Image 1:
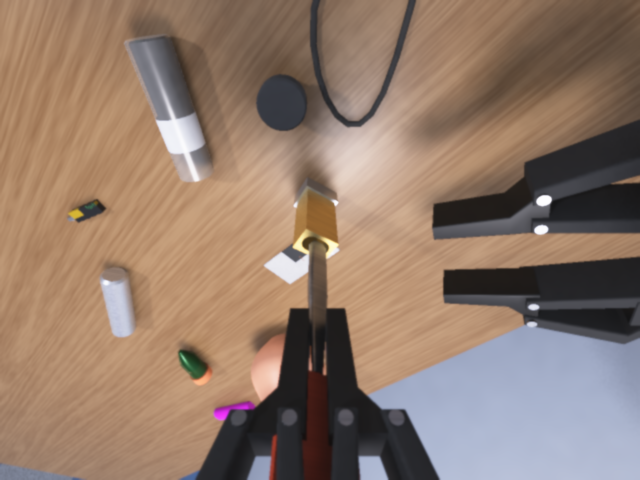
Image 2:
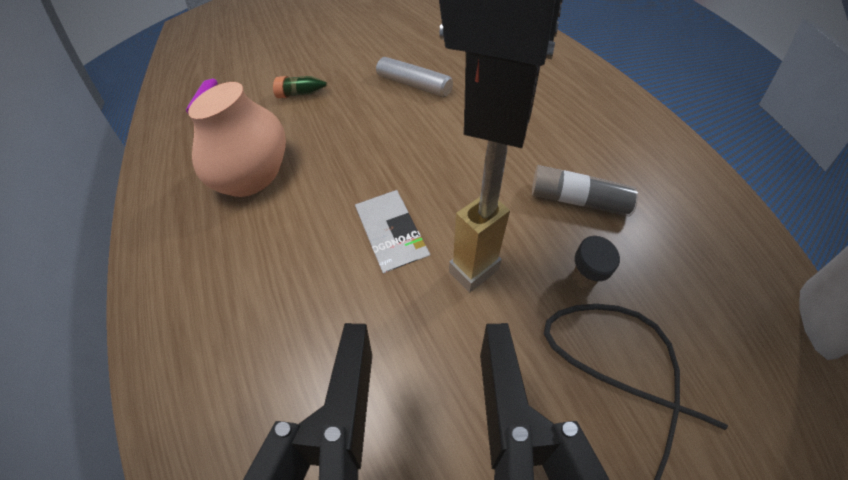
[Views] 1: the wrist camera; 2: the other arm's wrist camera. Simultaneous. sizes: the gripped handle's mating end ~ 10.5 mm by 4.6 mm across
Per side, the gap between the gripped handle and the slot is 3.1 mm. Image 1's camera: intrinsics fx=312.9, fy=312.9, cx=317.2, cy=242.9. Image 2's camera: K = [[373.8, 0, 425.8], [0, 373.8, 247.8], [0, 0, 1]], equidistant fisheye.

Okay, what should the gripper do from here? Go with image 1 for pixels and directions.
It's lined up and straight, so guide it straight in.

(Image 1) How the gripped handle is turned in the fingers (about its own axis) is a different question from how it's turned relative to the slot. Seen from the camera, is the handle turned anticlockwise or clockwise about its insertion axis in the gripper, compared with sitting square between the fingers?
Clockwise

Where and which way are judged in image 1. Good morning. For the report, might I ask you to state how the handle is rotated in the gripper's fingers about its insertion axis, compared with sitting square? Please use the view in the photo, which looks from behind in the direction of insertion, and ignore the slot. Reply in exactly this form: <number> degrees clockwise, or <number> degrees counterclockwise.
31 degrees clockwise

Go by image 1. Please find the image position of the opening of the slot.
x=315, y=245

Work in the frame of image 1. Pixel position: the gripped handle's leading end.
x=317, y=243

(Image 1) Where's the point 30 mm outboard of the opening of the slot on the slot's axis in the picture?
x=315, y=284

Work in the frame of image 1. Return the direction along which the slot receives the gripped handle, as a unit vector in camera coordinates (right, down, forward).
[0.00, -0.63, 0.77]

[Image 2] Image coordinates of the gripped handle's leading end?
x=487, y=214

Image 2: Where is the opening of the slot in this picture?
x=483, y=211

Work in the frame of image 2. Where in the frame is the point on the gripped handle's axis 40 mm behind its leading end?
x=496, y=150

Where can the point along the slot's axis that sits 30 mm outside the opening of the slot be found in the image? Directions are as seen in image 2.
x=490, y=166

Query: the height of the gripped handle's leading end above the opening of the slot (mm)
0 mm

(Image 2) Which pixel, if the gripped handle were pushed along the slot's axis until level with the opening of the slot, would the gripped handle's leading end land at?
x=487, y=214

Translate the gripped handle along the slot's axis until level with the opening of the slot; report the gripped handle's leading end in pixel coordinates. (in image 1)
x=317, y=243

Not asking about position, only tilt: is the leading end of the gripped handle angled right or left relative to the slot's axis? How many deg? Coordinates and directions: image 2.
0°

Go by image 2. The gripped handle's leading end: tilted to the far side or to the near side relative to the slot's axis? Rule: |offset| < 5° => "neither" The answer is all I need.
neither
